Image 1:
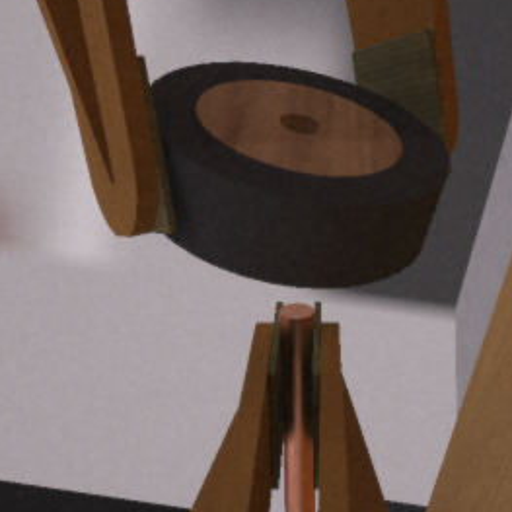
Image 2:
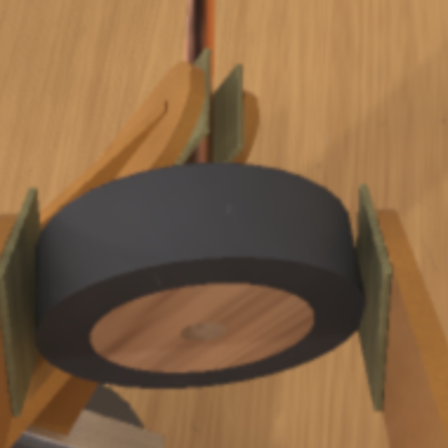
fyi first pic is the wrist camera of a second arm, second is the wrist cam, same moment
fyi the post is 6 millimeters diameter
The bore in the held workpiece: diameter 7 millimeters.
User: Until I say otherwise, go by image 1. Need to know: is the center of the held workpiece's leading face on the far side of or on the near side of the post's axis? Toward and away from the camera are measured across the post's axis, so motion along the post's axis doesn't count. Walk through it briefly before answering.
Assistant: Image 1: leading end at (283, 203), post at (296, 310)
Image 2: leading end at (195, 242), post at (195, 183)
Let g be the gap along the axis, d the offset away from image 1's camera, and s the offset to the right in image 1
s ≈ -2.0 mm
In image 1 it looks 18.0 mm out along the axis: 0.89 g + 0.46 d = 18.0
In image 2 it looks 9.3 mm out along the axis: 0.7 g - 0.64 d + 0.32 s = 9.3
Solving: g = 18.0 mm, d = 4.2 mm
Final answer: Far side
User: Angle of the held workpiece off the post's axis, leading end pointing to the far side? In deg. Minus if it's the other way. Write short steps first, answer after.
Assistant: If it were straight, the held workpiece would be seen about 71° from end-on
It's seen about 61° from end-on
Its tail end leans 71 - 61 = 10° to the near side, so its leading end points to the far side
Final answer: +10
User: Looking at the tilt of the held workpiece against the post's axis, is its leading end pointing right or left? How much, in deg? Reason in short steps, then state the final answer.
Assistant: Leading end at (283, 203)
10 mm back along its center line: (295, 150)
If it were straight, that would be at (281, 145)
The difference has a component of 13.1 px right
At about 6.17 px/mm, that's 13.1 / 6.17 = 2.1 mm
Its tail end leans asin(2.1 / 10) = 12° that way, so its leading end points left
Final answer: Left, 12°
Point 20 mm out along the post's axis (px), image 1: (295, 200)
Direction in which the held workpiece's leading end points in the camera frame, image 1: [-0.22, 0.82, 0.53]
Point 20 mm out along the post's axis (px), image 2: (193, 272)
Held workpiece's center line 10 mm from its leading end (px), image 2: (200, 302)
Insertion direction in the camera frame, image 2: [-0.01, -0.65, 0.76]
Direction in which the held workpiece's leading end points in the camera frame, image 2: [-0.11, -0.82, 0.56]
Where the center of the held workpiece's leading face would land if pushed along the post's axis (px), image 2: (197, 163)
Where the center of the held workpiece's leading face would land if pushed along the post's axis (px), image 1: (285, 299)
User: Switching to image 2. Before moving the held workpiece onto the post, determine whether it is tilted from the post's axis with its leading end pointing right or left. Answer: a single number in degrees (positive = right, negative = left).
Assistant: -6
